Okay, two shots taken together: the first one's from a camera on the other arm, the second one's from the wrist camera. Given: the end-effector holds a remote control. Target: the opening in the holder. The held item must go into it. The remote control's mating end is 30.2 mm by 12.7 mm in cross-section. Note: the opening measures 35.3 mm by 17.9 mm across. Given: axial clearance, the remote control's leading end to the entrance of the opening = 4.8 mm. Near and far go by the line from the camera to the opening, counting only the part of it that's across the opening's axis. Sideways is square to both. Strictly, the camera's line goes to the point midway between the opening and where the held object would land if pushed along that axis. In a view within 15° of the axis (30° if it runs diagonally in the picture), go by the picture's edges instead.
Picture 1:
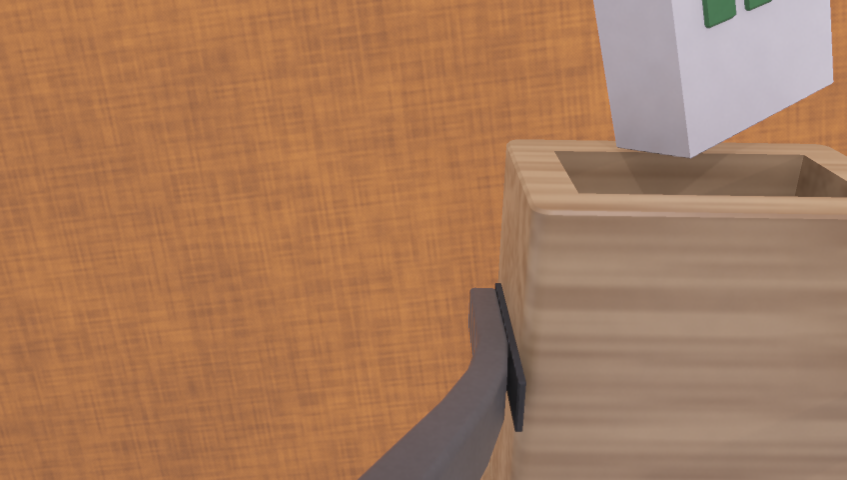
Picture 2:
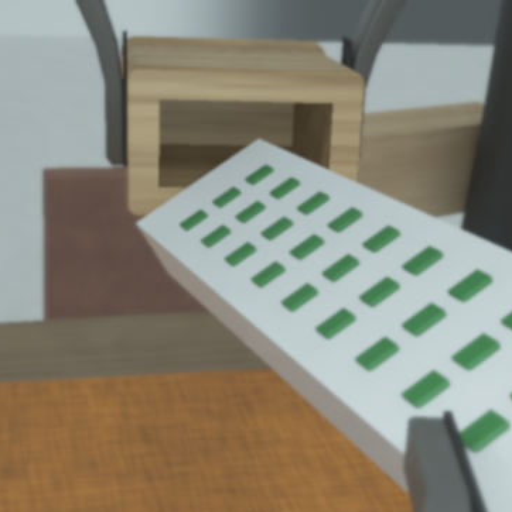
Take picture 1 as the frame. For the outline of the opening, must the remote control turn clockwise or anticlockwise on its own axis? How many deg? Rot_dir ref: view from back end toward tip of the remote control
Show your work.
Across its tip, its midline runs from (689, 112) to (766, 119)
Matched to the opening, that would run from (710, 105) to (743, 127)
So it's rolled about 32° anticlockwise
Final answer: Clockwise, 32°
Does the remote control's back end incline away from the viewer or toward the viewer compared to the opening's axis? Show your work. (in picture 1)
If it were straight, the remote control would be seen about 78° from end-on
It's seen about 72° from end-on
Its back end leans 78 - 72 = 6° toward the viewer, so its tip points away from the viewer
Final answer: Toward
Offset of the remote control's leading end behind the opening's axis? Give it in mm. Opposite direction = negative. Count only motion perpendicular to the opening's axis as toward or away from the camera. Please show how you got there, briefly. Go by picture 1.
Tip at (726, 115), opening at (701, 172)
Gap along the axis ≈ 4.8 mm
Pushed straight in, it lands at (720, 148)
Its miss has a component of 26.1 px away from the viewer
Scale that way ≈ 1.97 px/mm
Offset = 26.1 / 1.97 = 13.2 mm
Final answer: 13.2
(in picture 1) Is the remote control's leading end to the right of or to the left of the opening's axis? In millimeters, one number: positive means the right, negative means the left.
1.9
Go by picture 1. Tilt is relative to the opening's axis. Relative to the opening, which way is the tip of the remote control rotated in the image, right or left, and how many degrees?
Right, 14 degrees
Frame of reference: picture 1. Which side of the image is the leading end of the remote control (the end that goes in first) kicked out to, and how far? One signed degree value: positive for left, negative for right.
-14°
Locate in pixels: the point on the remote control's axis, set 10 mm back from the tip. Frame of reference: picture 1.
(719, 45)
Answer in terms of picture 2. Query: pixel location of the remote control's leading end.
(213, 205)
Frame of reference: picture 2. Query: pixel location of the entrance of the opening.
(245, 145)
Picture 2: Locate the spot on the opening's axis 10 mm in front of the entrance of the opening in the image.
(251, 154)
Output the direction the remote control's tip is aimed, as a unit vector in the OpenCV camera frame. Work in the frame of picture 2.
[-0.37, -0.33, 0.87]
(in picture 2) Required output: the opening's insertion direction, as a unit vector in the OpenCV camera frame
[-0.12, -0.35, 0.93]
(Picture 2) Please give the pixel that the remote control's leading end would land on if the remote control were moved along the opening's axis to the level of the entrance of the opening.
(211, 200)
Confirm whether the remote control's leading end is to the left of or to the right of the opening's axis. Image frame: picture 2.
Left
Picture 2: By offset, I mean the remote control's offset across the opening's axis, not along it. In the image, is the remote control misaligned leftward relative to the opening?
Yes
